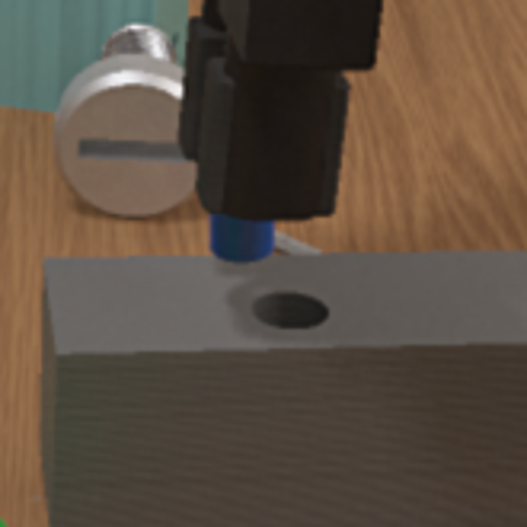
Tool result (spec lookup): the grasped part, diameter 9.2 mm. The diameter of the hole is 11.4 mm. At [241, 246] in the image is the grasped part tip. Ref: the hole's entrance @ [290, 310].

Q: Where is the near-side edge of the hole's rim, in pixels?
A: [289, 329]
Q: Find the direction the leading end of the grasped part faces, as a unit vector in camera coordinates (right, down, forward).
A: [-0.02, 0.86, 0.50]
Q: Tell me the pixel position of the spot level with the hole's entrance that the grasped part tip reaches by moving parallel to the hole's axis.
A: [237, 309]
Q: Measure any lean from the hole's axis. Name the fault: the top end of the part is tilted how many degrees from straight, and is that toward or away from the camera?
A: 5 degrees toward the camera
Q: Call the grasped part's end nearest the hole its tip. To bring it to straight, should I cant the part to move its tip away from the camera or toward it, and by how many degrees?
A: Tip toward the camera, 5°
